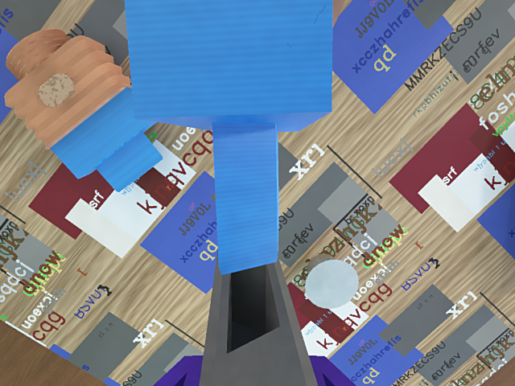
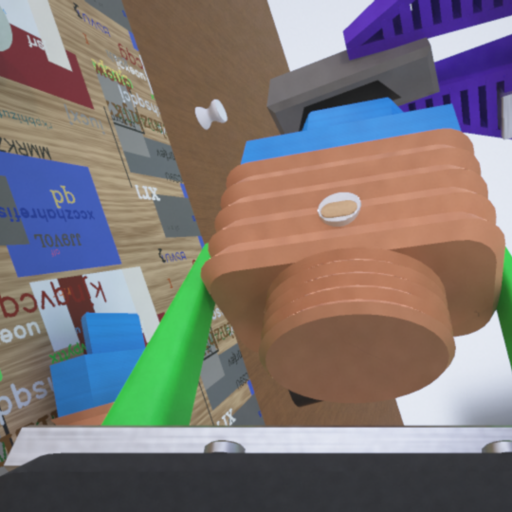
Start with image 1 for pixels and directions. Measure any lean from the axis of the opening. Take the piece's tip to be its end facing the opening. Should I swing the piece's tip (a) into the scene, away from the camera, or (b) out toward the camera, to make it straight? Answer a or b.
a

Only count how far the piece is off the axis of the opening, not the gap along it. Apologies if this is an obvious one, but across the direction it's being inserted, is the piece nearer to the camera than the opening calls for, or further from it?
nearer

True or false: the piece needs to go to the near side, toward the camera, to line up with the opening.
False

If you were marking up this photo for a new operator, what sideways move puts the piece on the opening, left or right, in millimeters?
Left, 1.4 mm

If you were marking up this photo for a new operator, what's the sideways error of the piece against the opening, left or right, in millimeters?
Right, 1.4 mm

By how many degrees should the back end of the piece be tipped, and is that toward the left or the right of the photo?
2°, toward the right.
